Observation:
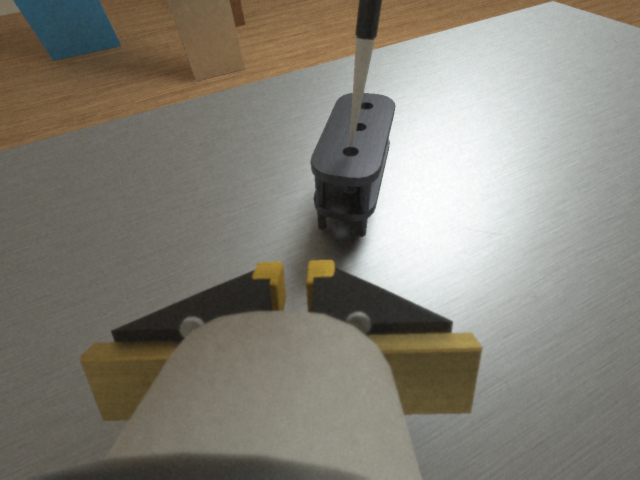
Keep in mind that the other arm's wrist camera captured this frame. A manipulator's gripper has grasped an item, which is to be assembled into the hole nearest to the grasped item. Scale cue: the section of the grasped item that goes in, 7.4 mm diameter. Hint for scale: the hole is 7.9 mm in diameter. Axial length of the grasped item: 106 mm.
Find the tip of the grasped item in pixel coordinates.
(350, 146)
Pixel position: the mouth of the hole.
(350, 151)
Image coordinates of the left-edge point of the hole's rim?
(342, 151)
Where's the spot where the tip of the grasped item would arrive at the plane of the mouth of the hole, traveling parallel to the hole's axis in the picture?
(350, 151)
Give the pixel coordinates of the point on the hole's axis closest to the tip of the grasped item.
(350, 146)
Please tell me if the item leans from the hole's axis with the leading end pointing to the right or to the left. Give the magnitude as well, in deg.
left, 5°
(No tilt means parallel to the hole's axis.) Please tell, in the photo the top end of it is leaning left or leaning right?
right
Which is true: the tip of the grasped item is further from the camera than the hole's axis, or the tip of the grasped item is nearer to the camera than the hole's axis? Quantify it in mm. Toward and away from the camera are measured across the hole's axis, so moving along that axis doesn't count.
further, 0.1 mm
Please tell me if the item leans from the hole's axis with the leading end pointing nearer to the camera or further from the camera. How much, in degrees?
nearer, 14°
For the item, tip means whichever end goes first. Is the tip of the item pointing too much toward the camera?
Yes
